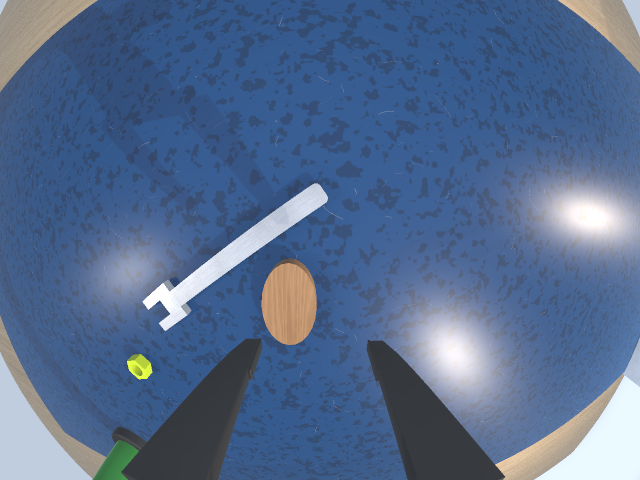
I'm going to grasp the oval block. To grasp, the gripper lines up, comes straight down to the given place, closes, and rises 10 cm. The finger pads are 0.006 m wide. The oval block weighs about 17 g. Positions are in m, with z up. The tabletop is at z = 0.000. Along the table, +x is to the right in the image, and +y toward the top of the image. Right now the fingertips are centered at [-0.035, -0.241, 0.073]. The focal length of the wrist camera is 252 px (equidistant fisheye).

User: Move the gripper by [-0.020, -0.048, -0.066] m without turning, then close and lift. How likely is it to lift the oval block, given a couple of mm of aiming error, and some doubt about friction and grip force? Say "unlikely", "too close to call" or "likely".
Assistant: unlikely

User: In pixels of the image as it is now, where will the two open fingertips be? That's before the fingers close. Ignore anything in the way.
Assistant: [259, 344] and [324, 347]
